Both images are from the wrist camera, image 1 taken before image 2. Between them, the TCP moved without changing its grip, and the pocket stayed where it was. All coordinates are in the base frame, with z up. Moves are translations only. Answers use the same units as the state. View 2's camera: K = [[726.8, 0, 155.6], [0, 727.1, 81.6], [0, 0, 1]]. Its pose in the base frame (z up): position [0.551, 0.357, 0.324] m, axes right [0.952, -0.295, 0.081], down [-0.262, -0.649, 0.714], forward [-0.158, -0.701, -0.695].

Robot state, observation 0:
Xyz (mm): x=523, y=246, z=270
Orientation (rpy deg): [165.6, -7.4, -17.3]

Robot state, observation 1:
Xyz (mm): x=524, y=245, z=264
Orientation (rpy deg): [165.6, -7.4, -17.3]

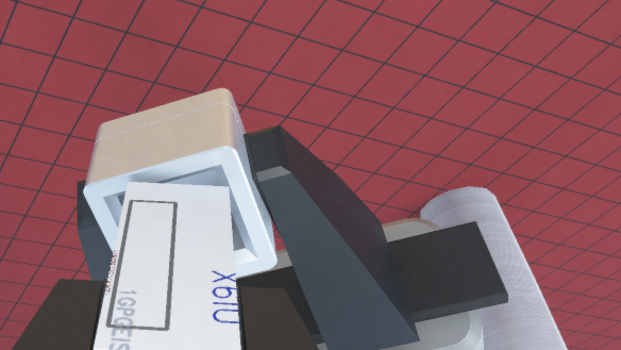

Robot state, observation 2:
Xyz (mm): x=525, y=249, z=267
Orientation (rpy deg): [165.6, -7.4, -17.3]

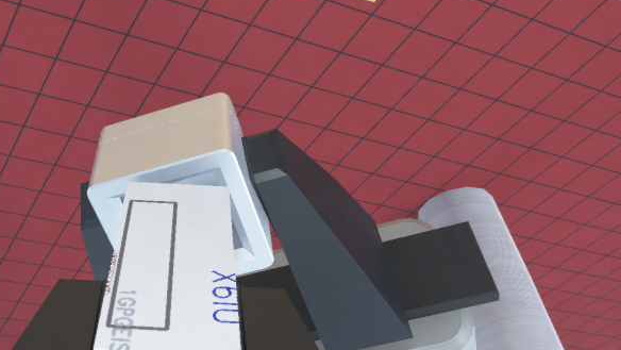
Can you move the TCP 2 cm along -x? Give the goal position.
x=505, y=249, z=267

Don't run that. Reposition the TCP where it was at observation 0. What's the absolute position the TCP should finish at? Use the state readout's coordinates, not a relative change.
x=523, y=246, z=270

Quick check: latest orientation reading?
[165.6, -7.4, -17.3]
